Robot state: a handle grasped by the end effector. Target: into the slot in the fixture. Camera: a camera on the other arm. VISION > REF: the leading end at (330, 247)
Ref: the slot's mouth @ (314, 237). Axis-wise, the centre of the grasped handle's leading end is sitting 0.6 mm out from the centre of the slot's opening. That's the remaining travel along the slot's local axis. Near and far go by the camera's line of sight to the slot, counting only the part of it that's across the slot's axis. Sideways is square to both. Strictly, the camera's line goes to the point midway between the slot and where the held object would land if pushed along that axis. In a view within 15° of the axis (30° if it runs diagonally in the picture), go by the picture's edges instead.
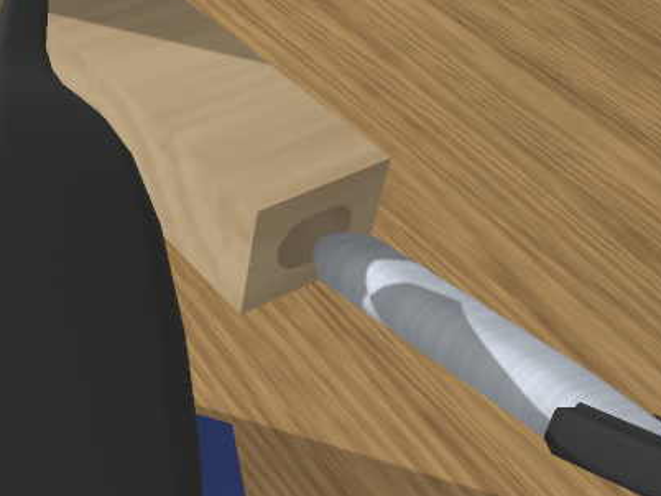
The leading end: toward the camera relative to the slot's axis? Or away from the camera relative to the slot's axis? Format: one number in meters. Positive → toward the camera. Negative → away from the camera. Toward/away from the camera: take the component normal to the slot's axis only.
-0.004

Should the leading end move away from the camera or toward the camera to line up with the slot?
Toward

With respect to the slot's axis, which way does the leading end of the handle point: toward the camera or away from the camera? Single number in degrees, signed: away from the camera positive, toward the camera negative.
+7

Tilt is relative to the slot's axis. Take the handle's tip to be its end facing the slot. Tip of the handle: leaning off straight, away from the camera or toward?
Away

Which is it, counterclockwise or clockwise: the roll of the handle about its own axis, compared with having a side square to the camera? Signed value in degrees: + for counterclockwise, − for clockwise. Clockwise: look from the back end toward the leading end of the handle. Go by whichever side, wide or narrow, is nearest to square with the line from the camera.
+27

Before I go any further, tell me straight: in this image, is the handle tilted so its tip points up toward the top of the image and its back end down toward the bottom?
No

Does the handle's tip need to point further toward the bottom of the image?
No

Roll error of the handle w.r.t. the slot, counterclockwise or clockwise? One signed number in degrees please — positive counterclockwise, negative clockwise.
-17

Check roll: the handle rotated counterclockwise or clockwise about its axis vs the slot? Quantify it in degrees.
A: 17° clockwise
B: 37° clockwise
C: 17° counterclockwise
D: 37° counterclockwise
A
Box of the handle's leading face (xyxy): [312, 232, 348, 261]
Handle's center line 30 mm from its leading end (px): (494, 356)
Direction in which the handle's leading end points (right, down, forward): [-0.49, -0.46, 0.74]
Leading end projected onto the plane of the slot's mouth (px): (327, 244)
